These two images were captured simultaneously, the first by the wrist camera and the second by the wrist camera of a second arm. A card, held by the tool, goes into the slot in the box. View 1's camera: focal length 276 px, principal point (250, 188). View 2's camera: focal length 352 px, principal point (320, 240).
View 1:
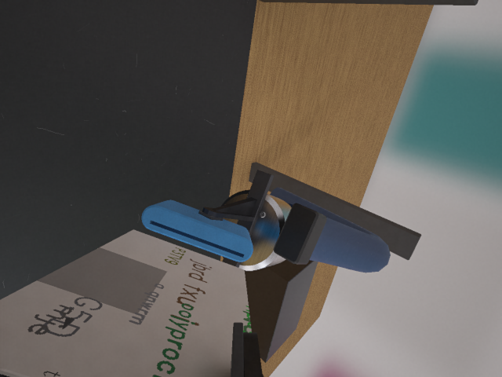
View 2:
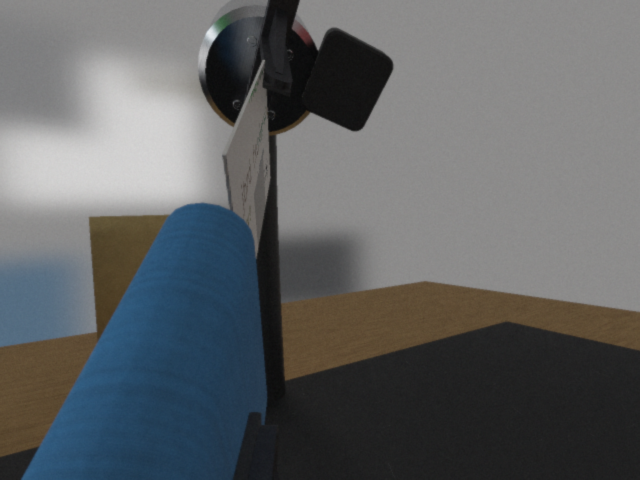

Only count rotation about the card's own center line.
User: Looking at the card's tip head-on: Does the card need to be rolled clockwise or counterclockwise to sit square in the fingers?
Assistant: clockwise

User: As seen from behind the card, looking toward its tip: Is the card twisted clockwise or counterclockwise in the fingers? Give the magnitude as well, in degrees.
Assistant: clockwise, 18°

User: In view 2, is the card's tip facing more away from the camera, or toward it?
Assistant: toward

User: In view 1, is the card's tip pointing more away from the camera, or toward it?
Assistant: away

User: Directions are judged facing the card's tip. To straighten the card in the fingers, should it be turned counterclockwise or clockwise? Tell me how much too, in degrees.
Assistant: clockwise, 18°

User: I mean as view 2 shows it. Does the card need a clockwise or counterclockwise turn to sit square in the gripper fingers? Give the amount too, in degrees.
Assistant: clockwise, 18°
